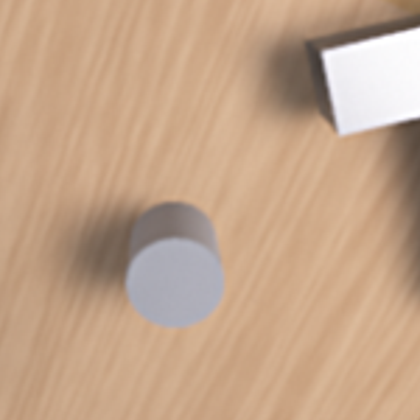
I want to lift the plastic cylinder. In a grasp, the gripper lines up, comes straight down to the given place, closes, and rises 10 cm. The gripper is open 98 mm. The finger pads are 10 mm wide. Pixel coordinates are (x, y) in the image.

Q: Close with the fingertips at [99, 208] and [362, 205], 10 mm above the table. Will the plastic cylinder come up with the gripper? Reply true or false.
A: false
